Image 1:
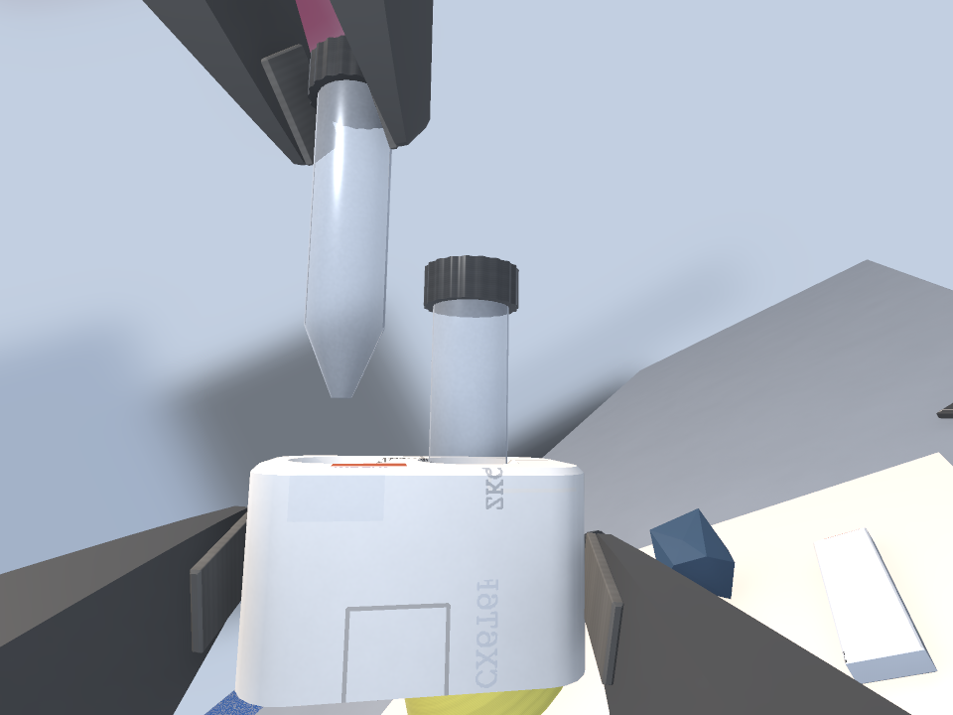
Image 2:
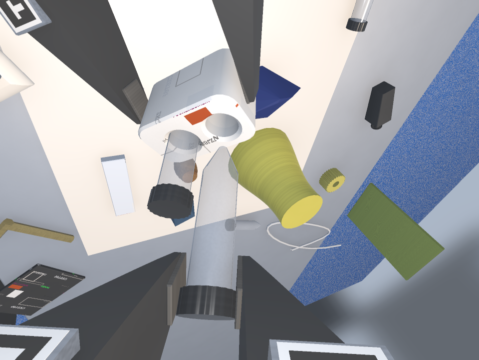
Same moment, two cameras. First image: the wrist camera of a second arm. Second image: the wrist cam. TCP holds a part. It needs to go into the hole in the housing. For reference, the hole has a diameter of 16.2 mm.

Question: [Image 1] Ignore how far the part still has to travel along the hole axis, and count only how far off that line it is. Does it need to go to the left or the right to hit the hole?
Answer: right
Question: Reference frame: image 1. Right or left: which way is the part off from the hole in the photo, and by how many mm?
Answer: Left, 1.0 mm
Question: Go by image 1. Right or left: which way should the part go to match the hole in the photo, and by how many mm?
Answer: Right, 1.0 mm
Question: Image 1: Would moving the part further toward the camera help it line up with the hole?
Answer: Yes
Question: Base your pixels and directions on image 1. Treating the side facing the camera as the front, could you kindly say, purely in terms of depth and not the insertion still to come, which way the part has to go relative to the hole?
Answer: Toward the front
